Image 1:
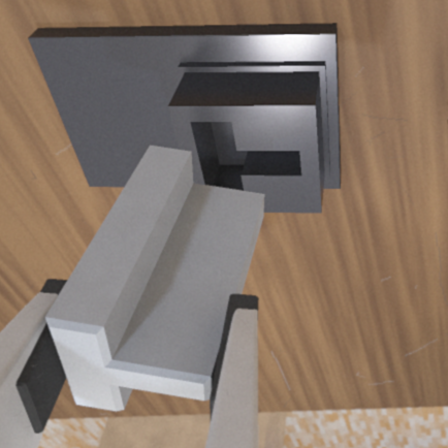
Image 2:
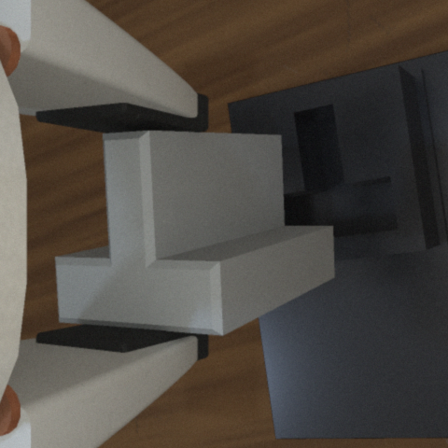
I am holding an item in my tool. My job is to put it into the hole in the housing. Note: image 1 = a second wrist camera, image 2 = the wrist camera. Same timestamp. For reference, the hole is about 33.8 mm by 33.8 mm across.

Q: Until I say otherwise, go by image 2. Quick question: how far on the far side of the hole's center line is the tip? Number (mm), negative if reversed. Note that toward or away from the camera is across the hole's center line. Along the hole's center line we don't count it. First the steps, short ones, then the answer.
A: Image 2: tip at (267, 205), hole at (322, 173)
Image 1: tip at (210, 194), hole at (250, 163)
Let g be the gap along the axis, d the offset away from image 2's camera, and s the offset downward in image 2
s ≈ 8.3 mm
In image 2 it looks 11.9 mm out along the axis: 0.31 g + 0.95 d - 0.07 s = 11.9
In image 1 it looks 11.4 mm out along the axis: 0.66 g - 0.74 d + 0.09 s = 11.4
Solving: g = 22.6 mm, d = 5.8 mm
=> 5.8
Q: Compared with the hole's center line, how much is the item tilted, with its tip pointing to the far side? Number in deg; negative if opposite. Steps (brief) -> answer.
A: Tip at (267, 205)
50 mm back along its center line: (152, 227)
If it were straight, that would be at (155, 209)
The difference has a component of 3.5 px to the far side
At about 5.04 px/mm, that's 3.5 / 5.04 = 0.7 mm
Its rear end leans asin(0.7 / 50) = 1° that way, so its tip points to the near side
=> -1
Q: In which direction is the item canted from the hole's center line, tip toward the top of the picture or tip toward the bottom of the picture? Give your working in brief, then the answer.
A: Tip at (267, 205)
50 mm back along its center line: (152, 227)
If it were straight, that would be at (155, 209)
The difference has a component of 17.9 px toward the bottom of the picture
At about 5.87 px/mm, that's 17.9 / 5.87 = 3.0 mm
Its rear end leans asin(3.0 / 50) = 3° that way, so its tip points toward the top of the picture
=> Up
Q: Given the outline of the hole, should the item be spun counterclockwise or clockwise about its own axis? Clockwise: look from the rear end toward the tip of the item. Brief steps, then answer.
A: Across its tip, its midline runs from (265, 141) to (269, 269)
Matched to the hole, that would run from (257, 142) to (278, 268)
So it's rolled about 8° clockwise
=> Counterclockwise
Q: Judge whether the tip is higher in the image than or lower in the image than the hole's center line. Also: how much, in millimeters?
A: Lower, 8.3 mm
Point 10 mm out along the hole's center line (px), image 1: (244, 183)
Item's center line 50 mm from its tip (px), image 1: (147, 347)
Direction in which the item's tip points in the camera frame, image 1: [0.12, -0.60, 0.79]
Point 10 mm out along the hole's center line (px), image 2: (309, 171)
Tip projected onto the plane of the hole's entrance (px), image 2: (300, 204)
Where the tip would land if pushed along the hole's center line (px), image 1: (225, 146)
